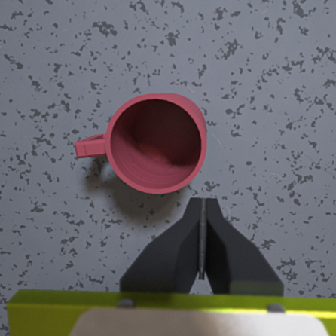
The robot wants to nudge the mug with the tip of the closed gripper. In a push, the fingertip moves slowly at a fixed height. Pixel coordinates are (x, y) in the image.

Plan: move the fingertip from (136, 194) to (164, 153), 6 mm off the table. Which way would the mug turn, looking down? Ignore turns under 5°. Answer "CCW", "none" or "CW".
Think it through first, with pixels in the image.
In the image, it goes mostly up.
The center of mass is at (157, 136). Projected to the push's height, it's at (162, 132).
The push's line passes right of the center of mass.
Pushing up, right of the center of mass, turns it counterclockwise.
Answer: CCW
